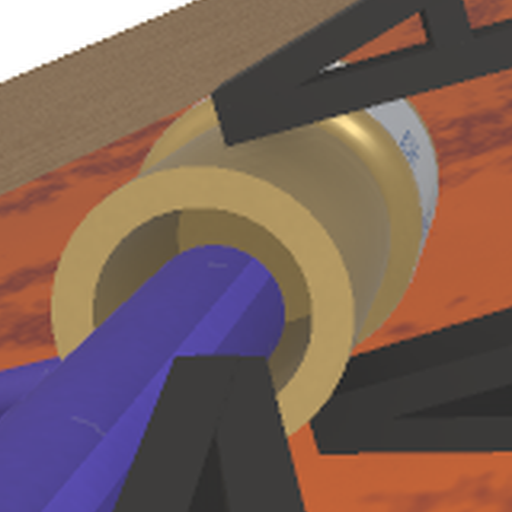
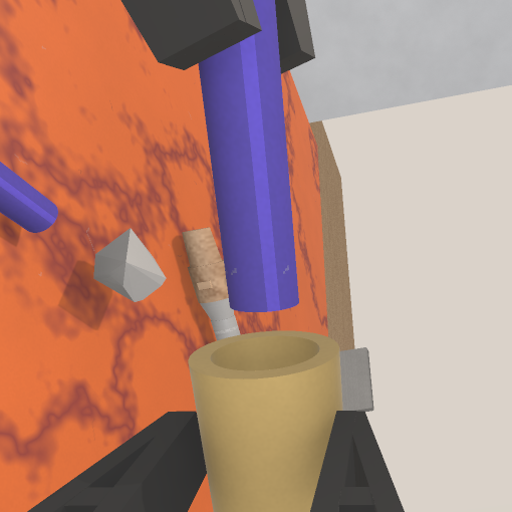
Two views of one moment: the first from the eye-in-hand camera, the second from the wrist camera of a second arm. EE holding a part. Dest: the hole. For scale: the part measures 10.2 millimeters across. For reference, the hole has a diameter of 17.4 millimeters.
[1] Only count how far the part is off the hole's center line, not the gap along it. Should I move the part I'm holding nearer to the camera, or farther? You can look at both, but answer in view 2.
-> I should move it farther.
